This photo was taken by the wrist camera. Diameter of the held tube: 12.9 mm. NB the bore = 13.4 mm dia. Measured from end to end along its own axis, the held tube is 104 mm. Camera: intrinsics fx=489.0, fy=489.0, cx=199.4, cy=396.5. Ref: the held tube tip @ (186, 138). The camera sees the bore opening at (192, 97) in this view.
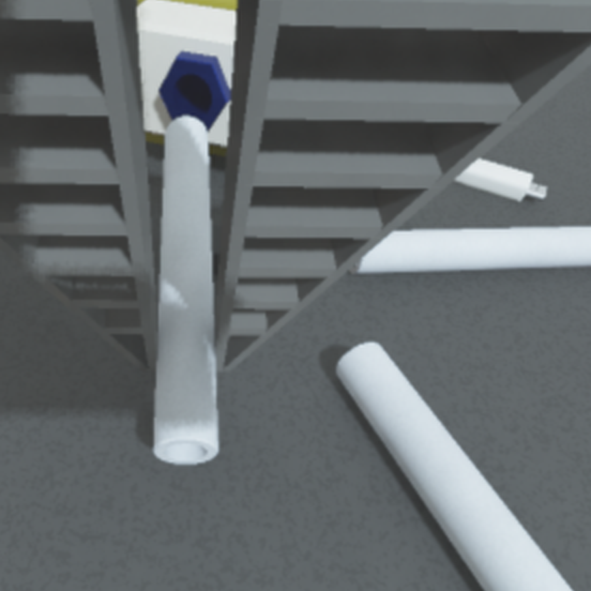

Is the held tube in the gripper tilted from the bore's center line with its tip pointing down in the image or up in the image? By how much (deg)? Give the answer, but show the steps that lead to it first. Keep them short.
Tip at (186, 138)
50 mm back along its center line: (186, 257)
If it were straight, that would be at (128, 227)
The difference has a component of 26.2 px down in the image
At about 3.5 px/mm, that's 26.2 / 3.5 = 7.5 mm
Its rear end leans asin(7.5 / 50) = 9° that way, so its tip points up in the image
Final answer: Up, 9°
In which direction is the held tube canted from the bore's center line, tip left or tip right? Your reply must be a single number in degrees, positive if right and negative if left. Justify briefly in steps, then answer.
Tip at (186, 138)
50 mm back along its center line: (186, 257)
If it were straight, that would be at (128, 227)
The difference has a component of 53.3 px right
At about 3.86 px/mm, that's 53.3 / 3.86 = 13.8 mm
Its rear end leans asin(13.8 / 50) = 16° that way, so its tip points left
Final answer: -16
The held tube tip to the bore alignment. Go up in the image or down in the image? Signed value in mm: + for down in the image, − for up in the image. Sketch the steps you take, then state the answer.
Tip at (186, 138), bore at (192, 97)
Gap along the axis ≈ 20.8 mm
Pushed straight in, it lands at (204, 110)
Its miss has a component of 11.8 px down in the image
Scale that way ≈ 3.32 px/mm
Offset = 11.8 / 3.32 = 3.6 mm
Final answer: -3.6
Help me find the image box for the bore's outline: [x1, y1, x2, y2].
[172, 73, 212, 119]
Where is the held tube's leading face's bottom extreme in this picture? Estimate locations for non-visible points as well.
(186, 157)
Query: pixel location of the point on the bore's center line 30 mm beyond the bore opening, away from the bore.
(163, 137)
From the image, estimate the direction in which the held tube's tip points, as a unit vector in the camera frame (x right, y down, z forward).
[-0.01, -0.87, 0.50]
